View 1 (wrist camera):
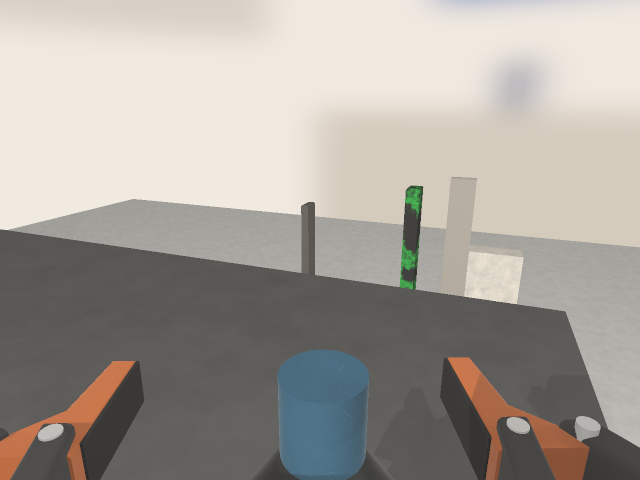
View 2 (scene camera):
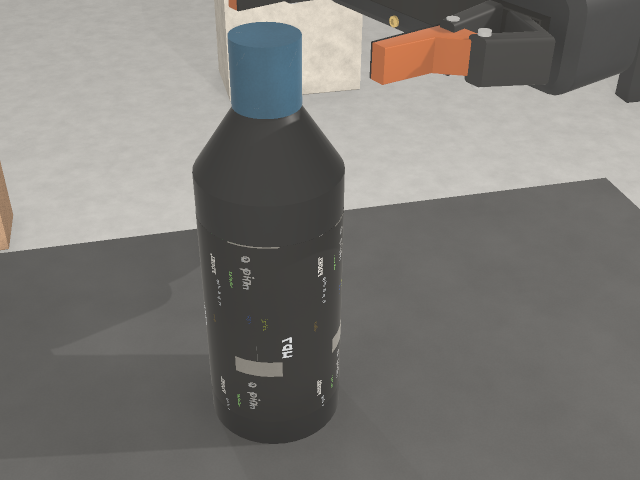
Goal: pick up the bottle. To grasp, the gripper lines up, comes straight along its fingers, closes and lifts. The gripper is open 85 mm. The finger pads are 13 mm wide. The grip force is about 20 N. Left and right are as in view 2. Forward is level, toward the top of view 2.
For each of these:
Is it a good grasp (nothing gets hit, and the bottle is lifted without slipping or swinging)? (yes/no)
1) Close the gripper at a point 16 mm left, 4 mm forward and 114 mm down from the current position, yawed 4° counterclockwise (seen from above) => yes
